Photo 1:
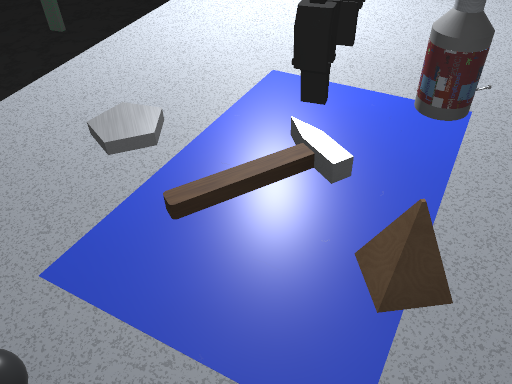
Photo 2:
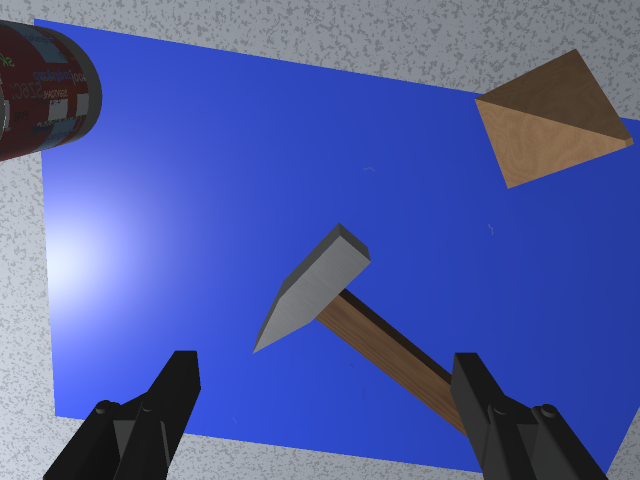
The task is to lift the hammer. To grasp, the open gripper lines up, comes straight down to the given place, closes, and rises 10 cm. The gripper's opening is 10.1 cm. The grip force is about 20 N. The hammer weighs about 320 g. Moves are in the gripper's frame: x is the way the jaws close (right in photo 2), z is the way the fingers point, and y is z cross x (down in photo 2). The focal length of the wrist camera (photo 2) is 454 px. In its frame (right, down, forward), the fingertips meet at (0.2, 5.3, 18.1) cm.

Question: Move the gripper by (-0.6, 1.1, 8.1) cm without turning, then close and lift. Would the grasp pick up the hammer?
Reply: Yes.

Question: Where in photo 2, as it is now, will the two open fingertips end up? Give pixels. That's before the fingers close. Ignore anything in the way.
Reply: (227, 300) and (403, 301)

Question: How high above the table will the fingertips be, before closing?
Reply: 2.0 cm

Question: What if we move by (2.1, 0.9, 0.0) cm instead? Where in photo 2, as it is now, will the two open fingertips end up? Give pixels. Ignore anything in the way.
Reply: (251, 389) and (501, 391)

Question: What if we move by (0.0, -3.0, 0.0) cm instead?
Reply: (191, 304) and (459, 306)

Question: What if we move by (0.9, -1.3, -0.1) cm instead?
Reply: (219, 345) and (480, 347)

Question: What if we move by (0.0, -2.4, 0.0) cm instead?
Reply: (193, 318) and (458, 320)

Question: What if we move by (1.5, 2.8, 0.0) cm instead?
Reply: (239, 426) and (480, 428)

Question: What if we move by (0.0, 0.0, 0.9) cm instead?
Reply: (204, 358) and (446, 359)
